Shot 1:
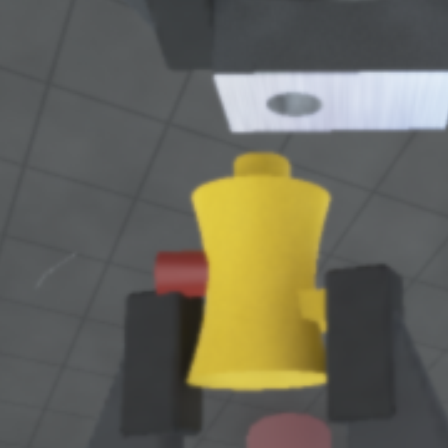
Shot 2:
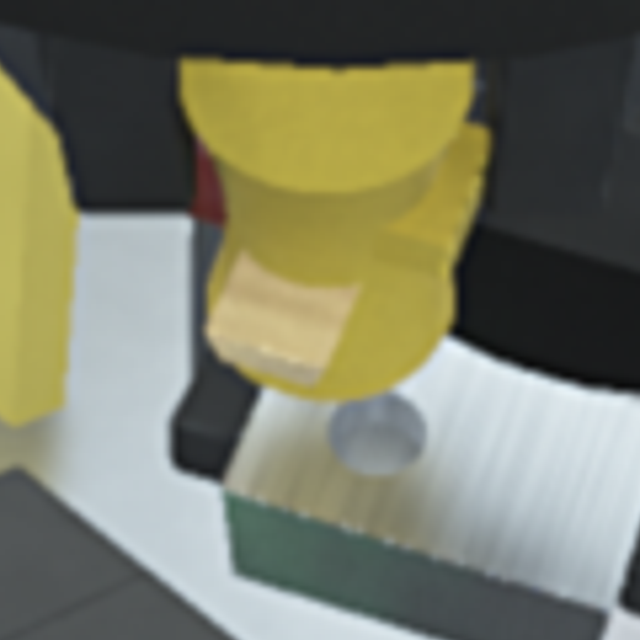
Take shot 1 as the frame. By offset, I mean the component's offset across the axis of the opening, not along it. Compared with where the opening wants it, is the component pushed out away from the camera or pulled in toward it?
Pulled in

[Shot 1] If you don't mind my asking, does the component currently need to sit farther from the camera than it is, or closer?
farther

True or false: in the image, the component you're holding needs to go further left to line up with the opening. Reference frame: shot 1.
False
